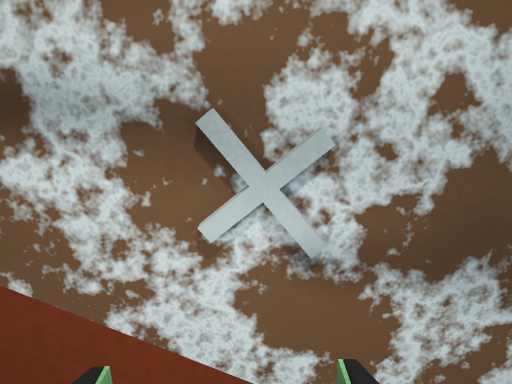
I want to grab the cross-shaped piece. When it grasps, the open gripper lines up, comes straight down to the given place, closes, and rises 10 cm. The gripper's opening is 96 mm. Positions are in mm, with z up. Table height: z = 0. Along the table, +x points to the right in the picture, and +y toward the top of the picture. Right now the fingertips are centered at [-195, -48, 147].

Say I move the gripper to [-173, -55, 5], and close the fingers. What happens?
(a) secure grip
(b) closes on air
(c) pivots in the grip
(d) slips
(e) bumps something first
e

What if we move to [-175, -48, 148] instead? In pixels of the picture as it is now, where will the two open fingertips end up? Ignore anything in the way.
[158, 382] and [385, 375]

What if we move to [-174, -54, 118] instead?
[176, 344] and [362, 339]

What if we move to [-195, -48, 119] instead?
[134, 335] and [323, 329]
